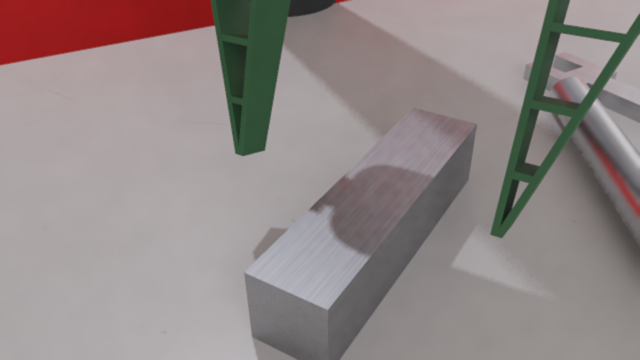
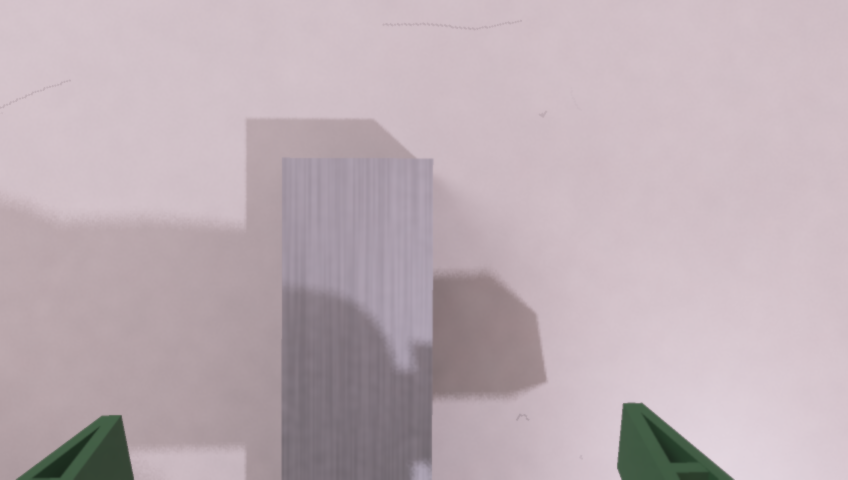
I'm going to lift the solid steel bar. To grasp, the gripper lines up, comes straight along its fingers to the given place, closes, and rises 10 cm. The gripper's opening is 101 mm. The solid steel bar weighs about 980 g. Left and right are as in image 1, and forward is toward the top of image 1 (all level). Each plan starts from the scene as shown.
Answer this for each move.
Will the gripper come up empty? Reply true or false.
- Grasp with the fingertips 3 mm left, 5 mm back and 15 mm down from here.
false
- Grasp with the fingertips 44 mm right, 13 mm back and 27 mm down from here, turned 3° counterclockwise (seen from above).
true
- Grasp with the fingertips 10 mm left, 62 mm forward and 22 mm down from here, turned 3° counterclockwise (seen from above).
true
